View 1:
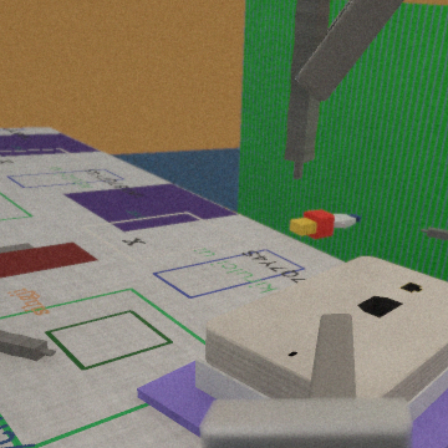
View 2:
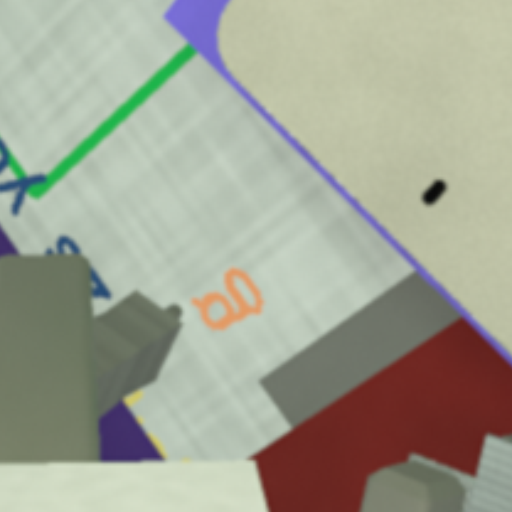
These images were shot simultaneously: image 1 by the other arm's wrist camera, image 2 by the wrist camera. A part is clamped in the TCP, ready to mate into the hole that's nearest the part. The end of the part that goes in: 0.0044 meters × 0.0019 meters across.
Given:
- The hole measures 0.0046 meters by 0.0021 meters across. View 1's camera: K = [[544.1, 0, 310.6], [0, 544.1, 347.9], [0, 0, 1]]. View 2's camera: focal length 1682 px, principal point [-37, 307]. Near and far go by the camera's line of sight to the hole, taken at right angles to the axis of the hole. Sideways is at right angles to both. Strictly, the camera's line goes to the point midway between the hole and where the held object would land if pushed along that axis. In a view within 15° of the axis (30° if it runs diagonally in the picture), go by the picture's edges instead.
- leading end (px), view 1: [297, 177]
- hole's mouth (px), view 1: [292, 354]
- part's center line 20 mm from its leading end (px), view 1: [303, 113]
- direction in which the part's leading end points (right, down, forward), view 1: [-0.11, 0.85, 0.52]
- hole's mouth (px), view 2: [434, 192]
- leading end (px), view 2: [172, 318]
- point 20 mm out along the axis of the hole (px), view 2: [376, 226]
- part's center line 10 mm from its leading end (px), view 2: [128, 346]
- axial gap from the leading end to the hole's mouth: 68 mm
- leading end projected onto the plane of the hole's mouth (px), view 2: [406, 184]
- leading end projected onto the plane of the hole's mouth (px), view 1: [281, 352]
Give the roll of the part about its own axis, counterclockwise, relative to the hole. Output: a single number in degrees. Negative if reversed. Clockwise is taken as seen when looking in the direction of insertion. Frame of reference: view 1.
12.9
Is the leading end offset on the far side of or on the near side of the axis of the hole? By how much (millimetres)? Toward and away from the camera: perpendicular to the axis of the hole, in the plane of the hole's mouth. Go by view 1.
0 mm
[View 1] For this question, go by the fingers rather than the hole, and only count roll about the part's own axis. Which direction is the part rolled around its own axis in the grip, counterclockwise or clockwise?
clockwise
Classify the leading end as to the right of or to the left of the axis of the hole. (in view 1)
left
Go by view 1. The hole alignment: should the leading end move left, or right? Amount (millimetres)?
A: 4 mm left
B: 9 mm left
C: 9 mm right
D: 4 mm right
D
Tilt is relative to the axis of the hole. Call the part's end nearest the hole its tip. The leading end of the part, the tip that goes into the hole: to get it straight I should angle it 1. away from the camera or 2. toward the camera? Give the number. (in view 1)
2
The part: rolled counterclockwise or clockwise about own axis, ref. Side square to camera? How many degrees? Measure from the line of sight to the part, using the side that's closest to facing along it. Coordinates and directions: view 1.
Can't tell exactly from this view: somewhere between 43.0 deg clockwise and 2.0 deg counterclockwise. A closer look or another angle would help.
